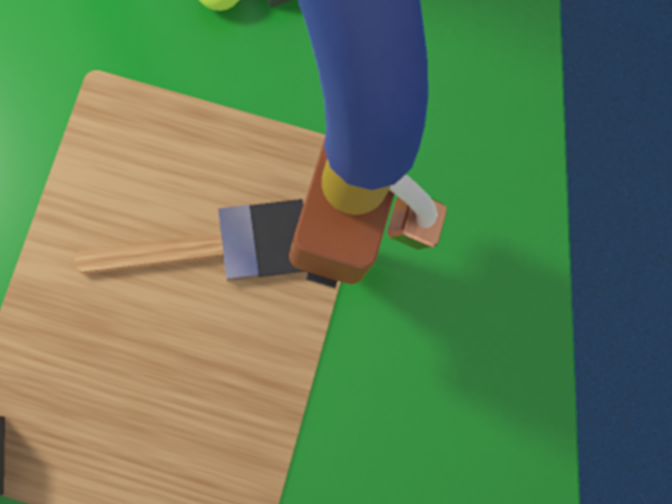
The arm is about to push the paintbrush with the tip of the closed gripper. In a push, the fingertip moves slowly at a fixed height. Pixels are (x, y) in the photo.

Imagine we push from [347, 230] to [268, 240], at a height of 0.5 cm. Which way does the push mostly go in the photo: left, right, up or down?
left

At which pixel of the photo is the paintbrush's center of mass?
[222, 244]

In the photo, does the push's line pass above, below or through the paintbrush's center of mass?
Through it

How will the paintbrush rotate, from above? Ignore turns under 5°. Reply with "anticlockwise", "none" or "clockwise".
none
